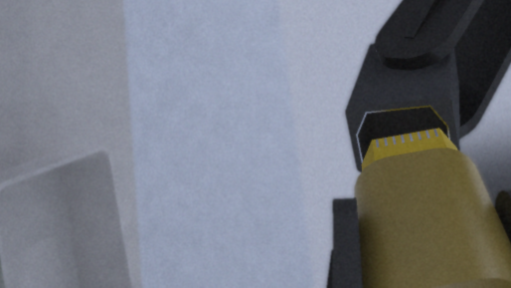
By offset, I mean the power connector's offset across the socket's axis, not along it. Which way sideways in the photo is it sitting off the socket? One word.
right
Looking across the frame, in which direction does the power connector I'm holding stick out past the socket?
To the right.
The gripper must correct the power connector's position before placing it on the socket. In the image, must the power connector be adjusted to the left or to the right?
To the left
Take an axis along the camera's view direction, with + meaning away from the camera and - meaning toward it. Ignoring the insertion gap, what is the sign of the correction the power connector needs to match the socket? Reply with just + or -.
+
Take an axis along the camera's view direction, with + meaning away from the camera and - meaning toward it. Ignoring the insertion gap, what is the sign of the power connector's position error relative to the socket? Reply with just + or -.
-
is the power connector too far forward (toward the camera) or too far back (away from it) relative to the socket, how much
too far forward, 0.7 mm
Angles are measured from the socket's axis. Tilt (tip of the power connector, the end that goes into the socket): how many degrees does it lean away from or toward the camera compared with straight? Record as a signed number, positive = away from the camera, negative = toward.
3°
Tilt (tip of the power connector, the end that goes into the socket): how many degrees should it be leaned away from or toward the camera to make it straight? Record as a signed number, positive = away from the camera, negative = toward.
-3°
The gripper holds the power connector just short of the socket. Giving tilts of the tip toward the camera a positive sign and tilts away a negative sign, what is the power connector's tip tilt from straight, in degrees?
-3°
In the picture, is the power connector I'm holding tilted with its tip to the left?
Yes
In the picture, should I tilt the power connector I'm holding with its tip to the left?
No
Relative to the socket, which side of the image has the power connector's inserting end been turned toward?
Left
